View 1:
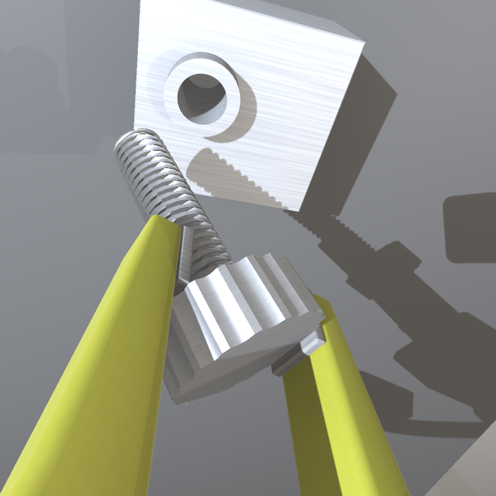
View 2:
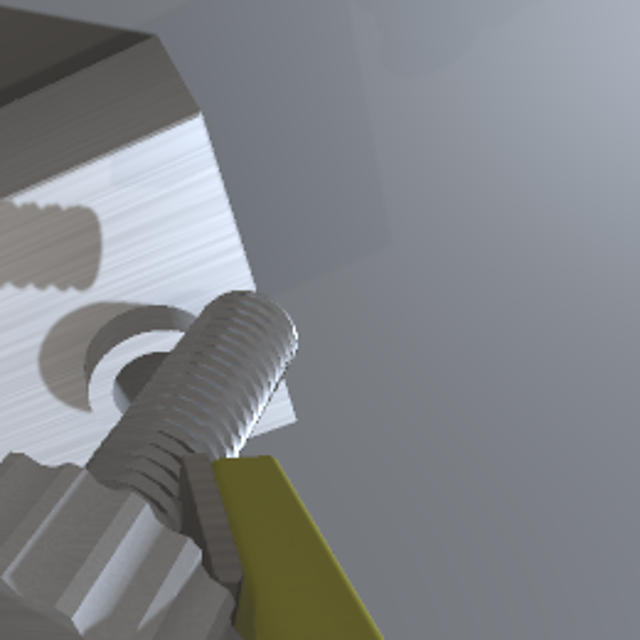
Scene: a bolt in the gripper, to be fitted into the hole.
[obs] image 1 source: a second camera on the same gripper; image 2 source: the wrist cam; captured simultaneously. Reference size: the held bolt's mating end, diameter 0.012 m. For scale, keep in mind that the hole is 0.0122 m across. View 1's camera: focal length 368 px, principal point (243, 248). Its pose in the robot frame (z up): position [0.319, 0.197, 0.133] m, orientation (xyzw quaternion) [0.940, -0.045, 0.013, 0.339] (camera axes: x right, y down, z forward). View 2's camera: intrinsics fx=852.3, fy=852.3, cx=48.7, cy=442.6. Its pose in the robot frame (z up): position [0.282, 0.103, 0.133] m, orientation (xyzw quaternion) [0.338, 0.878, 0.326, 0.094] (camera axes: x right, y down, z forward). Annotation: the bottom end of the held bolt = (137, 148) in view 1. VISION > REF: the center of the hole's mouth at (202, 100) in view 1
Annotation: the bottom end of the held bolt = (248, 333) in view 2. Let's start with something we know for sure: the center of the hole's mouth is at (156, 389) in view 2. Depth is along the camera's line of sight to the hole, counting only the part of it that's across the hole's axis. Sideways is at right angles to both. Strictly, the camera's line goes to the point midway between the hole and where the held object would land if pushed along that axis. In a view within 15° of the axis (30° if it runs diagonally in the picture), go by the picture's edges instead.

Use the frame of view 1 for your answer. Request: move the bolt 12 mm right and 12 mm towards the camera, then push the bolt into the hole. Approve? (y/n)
No. Swing the bolt's rear end 31 deg left and 9 deg towards the camera, pivoting on its leading end. Then make that move, and push it straight in.
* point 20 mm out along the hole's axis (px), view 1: (199, 132)
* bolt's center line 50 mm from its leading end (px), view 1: (237, 331)
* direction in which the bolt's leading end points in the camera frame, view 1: [-0.48, -0.76, 0.44]
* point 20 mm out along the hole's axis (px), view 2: (182, 488)
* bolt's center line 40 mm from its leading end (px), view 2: (96, 562)
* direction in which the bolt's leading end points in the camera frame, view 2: [0.48, -0.57, 0.67]
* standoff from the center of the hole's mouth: 10 mm
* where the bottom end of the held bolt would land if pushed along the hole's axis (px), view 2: (229, 289)
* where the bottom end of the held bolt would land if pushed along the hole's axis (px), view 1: (144, 130)
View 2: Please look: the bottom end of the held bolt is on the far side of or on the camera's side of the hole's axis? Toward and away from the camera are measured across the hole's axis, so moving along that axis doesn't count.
camera's side
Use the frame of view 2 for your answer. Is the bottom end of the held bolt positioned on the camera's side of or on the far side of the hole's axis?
camera's side
